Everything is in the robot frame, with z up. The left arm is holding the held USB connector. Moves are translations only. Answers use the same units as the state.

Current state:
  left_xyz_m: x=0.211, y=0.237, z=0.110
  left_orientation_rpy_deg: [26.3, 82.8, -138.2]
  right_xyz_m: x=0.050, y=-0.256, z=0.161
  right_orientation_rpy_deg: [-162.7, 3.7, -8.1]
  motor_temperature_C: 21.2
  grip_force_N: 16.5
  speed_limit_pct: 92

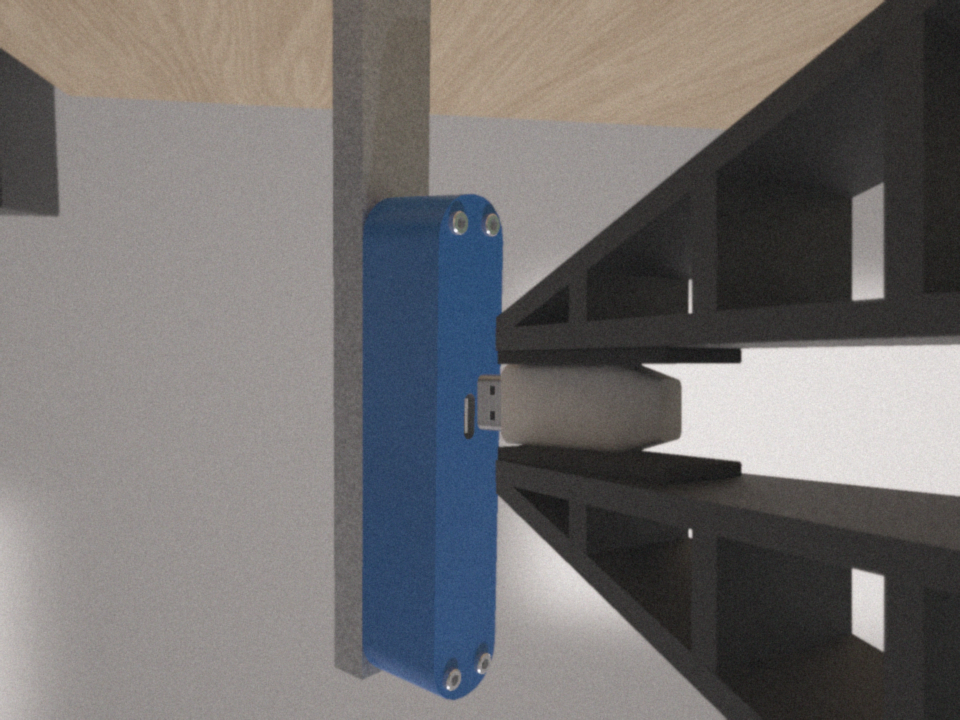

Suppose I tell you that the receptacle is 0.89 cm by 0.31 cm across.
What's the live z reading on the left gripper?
0.110 m
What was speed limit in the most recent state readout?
92%
